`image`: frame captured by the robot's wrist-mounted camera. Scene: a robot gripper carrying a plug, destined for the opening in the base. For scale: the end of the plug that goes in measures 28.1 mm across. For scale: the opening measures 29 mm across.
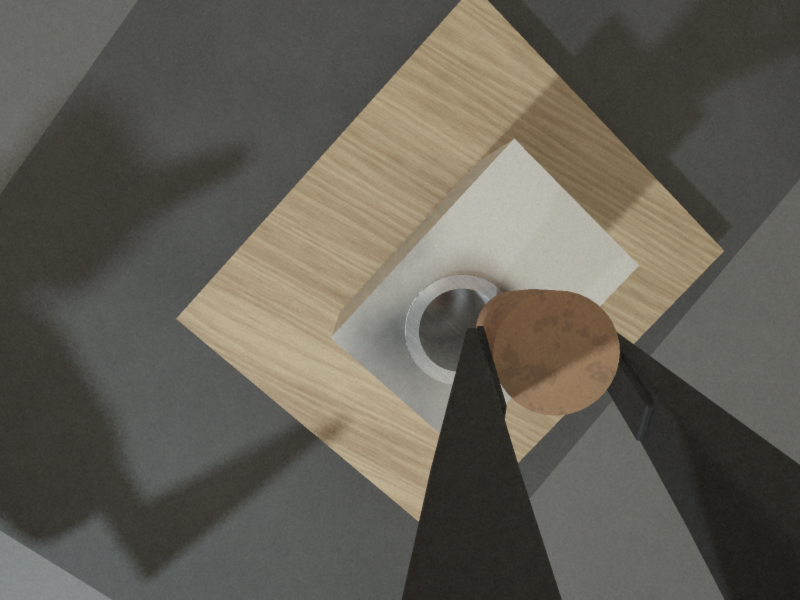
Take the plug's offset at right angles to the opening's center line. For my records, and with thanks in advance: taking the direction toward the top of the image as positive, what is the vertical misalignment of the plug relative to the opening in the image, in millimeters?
+2 mm
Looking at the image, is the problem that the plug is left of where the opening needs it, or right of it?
It's right of it.
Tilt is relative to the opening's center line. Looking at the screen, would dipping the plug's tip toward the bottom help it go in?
No
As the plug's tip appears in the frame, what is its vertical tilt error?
Tip tilted down
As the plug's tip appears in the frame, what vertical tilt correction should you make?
Tip tilted up
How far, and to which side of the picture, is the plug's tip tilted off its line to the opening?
3° to the right
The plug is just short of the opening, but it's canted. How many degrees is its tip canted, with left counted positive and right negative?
-3°
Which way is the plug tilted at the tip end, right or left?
Right
